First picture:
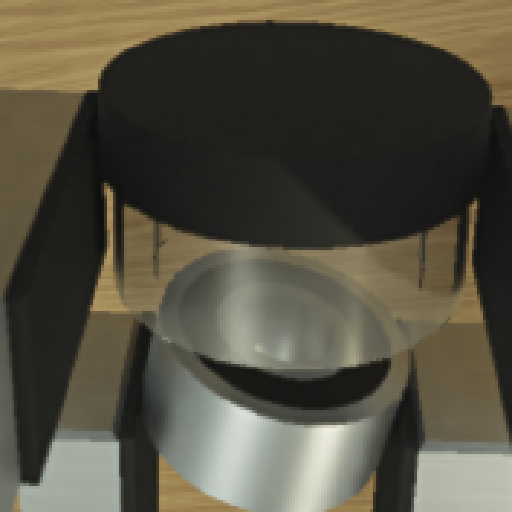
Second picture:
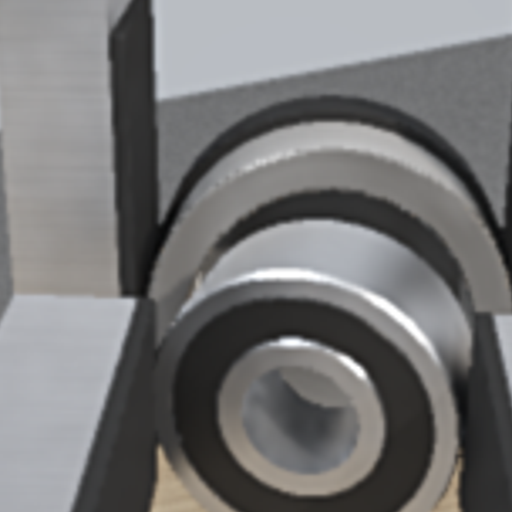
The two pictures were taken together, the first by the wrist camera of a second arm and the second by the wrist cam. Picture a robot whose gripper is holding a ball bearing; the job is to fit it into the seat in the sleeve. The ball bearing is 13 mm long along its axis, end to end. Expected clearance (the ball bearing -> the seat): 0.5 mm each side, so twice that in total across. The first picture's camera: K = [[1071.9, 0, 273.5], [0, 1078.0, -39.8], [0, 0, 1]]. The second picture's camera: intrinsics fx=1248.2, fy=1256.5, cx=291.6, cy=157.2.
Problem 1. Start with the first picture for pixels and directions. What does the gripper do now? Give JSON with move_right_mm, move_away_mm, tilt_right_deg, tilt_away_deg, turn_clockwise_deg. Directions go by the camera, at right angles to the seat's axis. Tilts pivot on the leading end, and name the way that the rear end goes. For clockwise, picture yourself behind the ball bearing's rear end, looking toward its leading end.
{"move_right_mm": 0.1, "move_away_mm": 0.0, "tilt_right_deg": 12, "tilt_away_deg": -6, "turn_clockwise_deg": 0}
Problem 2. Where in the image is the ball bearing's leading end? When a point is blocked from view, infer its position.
(286, 327)
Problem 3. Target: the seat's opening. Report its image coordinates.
(288, 266)
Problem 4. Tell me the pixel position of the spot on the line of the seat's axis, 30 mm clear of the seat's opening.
(281, 482)
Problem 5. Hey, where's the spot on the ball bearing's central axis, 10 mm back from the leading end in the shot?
(267, 392)
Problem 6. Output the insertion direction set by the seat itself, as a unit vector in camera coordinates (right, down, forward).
[0.03, -0.97, -0.23]
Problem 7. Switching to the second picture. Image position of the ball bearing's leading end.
(328, 357)
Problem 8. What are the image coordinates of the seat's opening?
(329, 328)
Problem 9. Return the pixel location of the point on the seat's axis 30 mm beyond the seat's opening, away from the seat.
(329, 450)
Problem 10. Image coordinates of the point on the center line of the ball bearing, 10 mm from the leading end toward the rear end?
(307, 404)
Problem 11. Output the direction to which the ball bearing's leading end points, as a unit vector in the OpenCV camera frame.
[0.24, -0.32, 0.92]
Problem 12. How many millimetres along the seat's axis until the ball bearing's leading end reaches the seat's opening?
8 mm
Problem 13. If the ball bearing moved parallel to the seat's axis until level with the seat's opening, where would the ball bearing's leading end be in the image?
(329, 329)
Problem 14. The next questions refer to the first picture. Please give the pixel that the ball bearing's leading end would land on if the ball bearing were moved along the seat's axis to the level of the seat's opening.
(288, 266)
